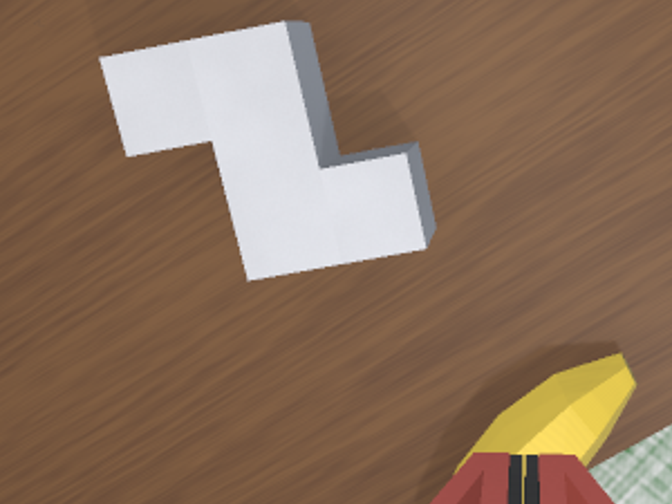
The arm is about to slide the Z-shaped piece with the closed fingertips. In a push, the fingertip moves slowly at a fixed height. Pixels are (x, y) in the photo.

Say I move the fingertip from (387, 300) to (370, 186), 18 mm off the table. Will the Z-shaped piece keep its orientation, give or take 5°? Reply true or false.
false

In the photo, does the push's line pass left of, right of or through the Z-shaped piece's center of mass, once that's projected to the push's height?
Right of it

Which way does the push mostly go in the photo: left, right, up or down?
up
